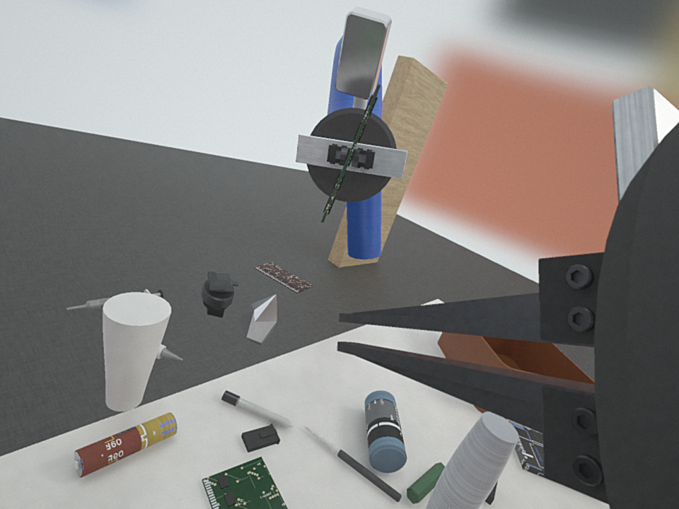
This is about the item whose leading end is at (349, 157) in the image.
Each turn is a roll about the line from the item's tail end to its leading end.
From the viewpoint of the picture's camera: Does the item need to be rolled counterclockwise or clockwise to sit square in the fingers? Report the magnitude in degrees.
14° counterclockwise
